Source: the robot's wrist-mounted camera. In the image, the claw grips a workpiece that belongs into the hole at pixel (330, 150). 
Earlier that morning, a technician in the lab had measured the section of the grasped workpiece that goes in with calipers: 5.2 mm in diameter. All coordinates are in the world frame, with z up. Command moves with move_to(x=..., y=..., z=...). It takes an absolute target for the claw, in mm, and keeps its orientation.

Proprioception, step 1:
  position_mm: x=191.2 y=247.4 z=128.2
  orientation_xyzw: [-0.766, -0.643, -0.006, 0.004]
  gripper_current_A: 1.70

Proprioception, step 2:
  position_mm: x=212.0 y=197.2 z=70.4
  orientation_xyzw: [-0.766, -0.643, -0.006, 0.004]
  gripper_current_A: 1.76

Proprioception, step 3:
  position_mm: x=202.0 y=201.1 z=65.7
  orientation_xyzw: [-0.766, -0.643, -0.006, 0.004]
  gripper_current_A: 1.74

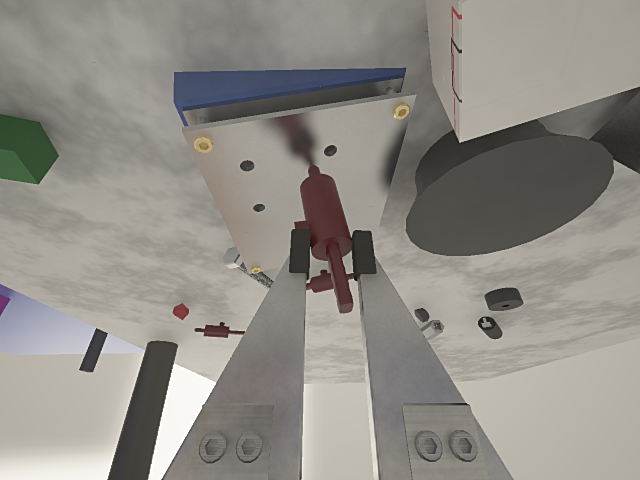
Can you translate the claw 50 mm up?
move_to(x=202.0, y=201.1, z=115.7)
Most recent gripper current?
1.74 A
